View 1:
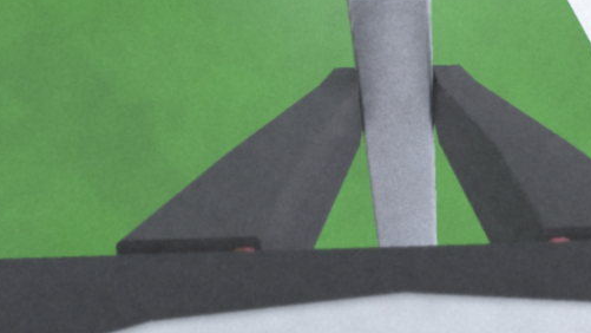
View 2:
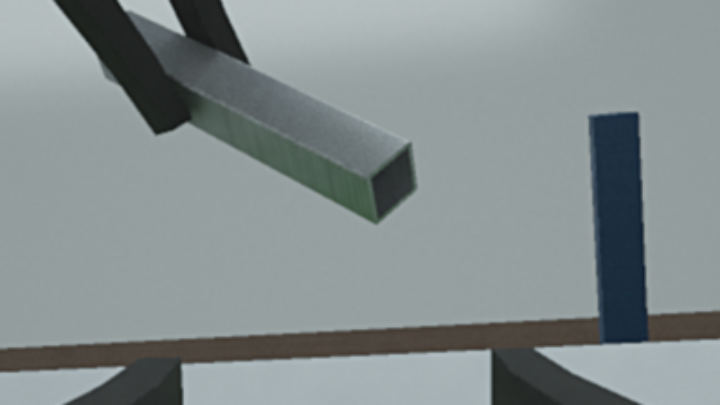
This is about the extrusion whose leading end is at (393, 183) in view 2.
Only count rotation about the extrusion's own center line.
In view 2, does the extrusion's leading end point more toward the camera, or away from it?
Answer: toward
